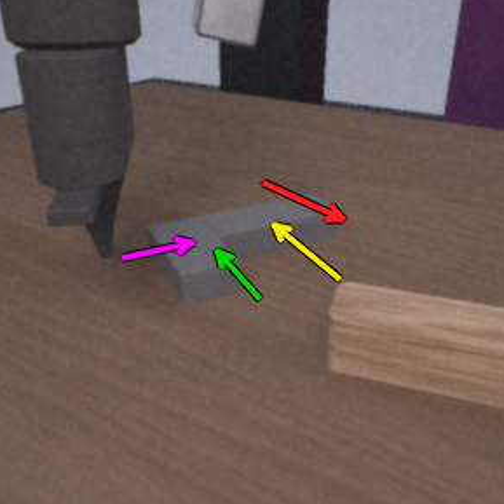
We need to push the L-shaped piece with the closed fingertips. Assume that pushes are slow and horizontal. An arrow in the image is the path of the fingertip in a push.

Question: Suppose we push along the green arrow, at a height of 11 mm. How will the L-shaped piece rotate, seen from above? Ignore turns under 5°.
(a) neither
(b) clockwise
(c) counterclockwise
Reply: b
